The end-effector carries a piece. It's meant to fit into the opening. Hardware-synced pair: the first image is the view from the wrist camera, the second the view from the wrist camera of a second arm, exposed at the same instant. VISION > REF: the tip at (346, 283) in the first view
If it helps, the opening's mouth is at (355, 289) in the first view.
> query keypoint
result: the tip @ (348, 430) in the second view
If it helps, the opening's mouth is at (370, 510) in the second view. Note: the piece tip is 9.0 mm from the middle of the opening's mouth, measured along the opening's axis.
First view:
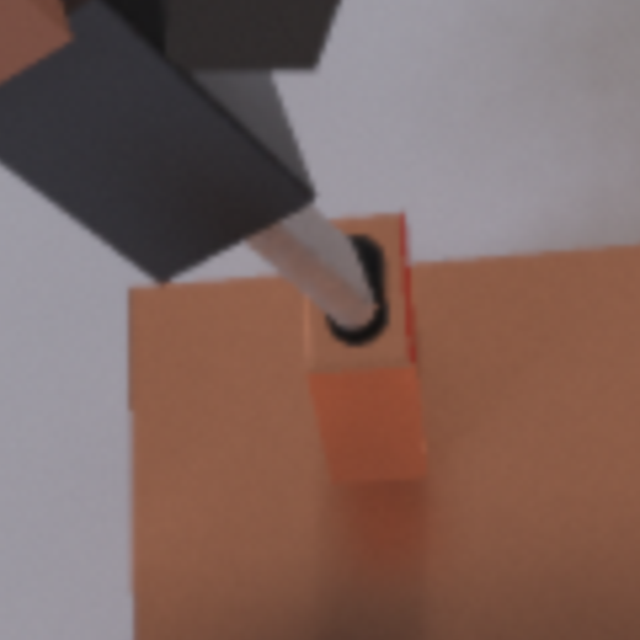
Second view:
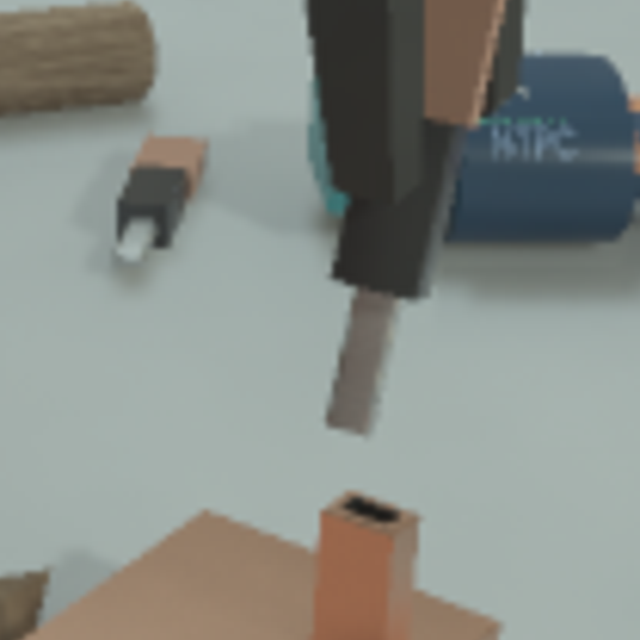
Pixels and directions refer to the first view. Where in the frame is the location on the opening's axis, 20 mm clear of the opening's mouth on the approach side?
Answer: (328, 117)

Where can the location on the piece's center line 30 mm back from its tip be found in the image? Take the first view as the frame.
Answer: (54, 20)

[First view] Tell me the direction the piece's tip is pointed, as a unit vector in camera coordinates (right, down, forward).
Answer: [0.51, 0.30, 0.81]

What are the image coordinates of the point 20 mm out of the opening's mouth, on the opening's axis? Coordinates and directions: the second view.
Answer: (382, 350)

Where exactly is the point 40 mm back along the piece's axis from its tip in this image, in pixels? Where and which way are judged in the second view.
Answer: (427, 76)

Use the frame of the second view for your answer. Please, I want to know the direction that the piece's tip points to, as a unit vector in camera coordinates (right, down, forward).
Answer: [-0.20, 0.94, 0.26]

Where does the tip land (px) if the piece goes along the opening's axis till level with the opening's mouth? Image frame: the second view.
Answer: (343, 500)

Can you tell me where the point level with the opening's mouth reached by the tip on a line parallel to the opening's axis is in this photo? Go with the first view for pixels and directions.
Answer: (357, 349)

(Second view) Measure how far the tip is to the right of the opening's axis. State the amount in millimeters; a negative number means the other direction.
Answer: -3

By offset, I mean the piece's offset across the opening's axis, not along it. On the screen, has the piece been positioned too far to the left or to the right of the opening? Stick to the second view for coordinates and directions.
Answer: It has been positioned too far to the left.

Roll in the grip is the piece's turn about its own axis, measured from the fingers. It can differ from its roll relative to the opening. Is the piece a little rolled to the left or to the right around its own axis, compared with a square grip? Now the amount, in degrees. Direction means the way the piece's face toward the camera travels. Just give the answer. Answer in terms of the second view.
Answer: Right, 16°

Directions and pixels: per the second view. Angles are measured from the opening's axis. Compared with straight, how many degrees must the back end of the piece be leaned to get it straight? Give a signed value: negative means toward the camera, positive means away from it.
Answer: -17°

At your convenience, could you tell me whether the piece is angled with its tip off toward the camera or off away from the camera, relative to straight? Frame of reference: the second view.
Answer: Toward

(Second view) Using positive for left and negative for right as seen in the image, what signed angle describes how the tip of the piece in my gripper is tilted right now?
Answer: 9°

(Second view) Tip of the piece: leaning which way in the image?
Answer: Left

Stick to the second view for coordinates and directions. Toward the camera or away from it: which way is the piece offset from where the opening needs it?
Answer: Away

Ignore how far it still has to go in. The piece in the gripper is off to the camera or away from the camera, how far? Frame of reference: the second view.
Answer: Away from the camera, 2 mm.

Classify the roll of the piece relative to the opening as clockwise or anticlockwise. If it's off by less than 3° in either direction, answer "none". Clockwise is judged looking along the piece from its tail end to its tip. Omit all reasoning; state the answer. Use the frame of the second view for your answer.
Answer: Anticlockwise

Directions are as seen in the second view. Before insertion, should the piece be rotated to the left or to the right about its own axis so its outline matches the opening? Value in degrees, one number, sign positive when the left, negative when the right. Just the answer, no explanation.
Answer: +16
